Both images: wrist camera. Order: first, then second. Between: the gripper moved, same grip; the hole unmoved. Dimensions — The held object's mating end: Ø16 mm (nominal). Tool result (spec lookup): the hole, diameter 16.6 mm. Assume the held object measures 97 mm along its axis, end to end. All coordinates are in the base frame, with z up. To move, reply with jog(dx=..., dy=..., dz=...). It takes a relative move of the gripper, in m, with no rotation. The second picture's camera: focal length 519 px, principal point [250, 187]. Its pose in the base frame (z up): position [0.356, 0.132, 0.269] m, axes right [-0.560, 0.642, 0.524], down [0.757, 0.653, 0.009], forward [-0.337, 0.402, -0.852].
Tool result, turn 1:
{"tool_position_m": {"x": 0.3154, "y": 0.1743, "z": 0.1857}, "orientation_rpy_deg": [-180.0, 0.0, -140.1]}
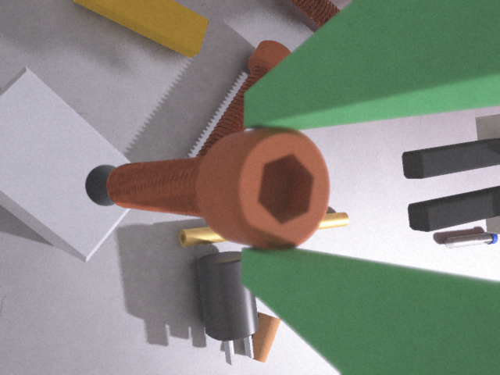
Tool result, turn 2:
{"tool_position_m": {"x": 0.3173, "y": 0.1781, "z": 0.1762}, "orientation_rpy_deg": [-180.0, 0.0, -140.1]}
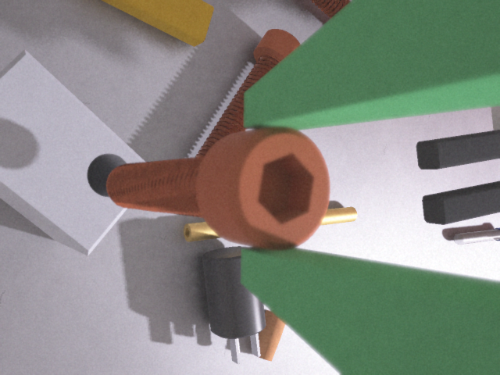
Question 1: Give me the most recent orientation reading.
[-180.0, 0.0, -140.1]
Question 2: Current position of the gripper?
{"x": 0.3173, "y": 0.1781, "z": 0.1762}
